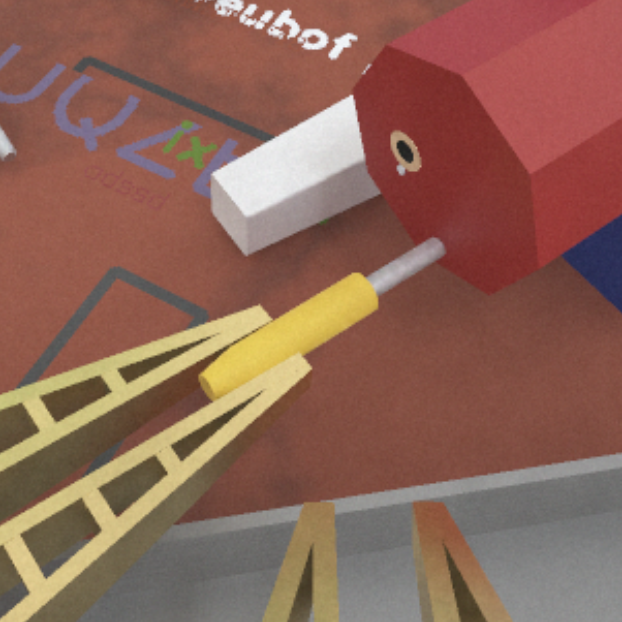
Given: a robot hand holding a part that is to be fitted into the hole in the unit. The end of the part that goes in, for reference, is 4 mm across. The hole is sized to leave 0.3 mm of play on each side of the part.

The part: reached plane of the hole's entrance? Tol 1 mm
Yes

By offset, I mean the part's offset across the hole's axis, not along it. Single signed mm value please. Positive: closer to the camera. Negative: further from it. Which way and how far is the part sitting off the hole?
-7.1

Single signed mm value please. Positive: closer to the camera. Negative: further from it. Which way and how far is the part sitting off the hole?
-7.1

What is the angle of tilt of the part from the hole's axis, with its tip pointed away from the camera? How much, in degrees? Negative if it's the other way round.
2
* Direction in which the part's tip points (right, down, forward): [0.81, -0.43, 0.40]
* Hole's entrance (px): [405, 151]
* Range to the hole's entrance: 19.1 cm
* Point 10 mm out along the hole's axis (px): [361, 176]
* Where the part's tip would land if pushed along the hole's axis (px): [440, 244]
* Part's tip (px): [439, 245]
